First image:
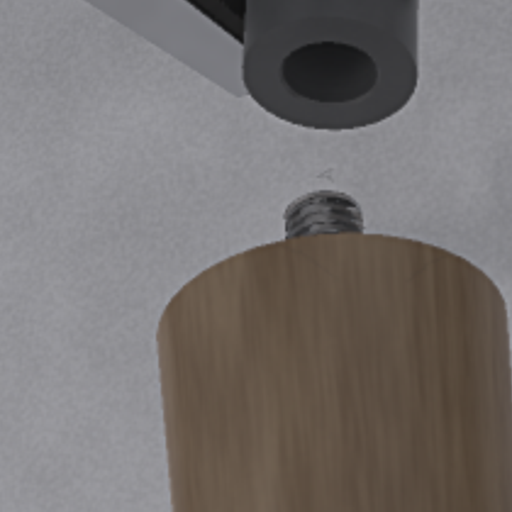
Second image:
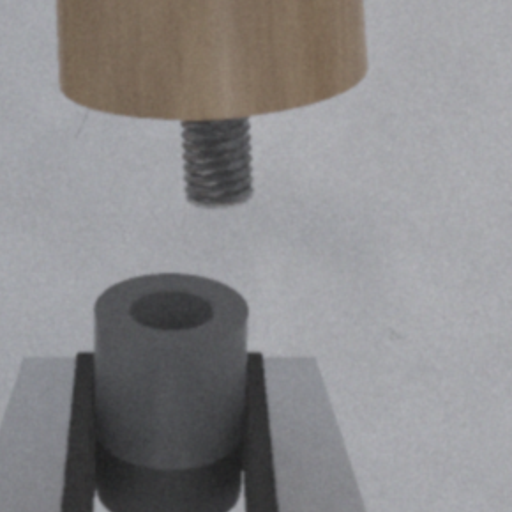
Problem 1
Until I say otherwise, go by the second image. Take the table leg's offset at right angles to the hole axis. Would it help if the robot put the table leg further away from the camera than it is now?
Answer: No
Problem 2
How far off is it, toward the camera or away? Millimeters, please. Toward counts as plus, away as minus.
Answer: -5.5 mm
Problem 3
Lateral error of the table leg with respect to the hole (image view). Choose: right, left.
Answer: Right
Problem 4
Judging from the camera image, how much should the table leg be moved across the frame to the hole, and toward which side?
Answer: 5.1 mm toward the left
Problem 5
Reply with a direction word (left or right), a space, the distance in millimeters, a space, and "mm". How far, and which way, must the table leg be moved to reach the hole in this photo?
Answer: left 5.1 mm
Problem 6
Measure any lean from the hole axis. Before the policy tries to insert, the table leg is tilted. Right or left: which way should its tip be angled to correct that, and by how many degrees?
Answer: Left, 4 degrees
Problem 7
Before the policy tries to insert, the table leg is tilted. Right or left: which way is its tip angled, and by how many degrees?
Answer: Right, 4 degrees
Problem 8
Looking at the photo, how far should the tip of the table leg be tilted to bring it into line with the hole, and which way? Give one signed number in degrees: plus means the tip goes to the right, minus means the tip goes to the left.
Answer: -4°
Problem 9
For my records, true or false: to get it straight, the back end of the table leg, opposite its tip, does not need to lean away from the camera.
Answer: True
